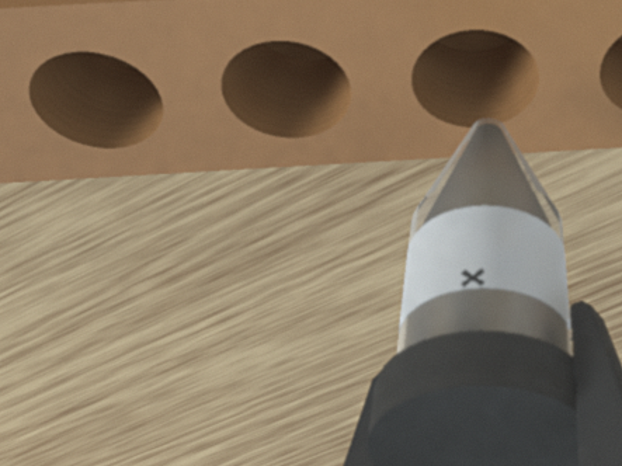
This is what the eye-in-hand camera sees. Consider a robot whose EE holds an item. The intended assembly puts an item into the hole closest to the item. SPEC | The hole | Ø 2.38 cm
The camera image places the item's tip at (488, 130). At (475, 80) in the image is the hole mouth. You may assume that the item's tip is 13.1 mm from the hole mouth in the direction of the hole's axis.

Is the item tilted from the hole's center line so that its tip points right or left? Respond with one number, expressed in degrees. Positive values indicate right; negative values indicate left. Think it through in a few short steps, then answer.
Tip at (488, 130)
50 mm back along its center line: (483, 424)
If it were straight, that would be at (499, 419)
The difference has a component of 16.1 px left
At about 8.12 px/mm, that's 16.1 / 8.12 = 2.0 mm
Its tail end leans asin(2.0 / 50) = 2° that way, so its tip points right
Answer: 2
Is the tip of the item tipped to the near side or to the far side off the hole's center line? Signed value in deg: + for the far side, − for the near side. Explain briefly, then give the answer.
Tip at (488, 130)
50 mm back along its center line: (483, 424)
If it were straight, that would be at (499, 419)
The difference has a component of 5.1 px to the far side
At about 4.51 px/mm, that's 5.1 / 4.51 = 1.1 mm
Its tail end leans asin(1.1 / 50) = 1° that way, so its tip points to the near side
Answer: -1
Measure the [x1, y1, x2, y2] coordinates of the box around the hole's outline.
[411, 29, 538, 127]
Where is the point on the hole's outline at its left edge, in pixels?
(411, 82)
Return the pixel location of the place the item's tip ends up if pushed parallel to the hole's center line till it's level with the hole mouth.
(487, 80)
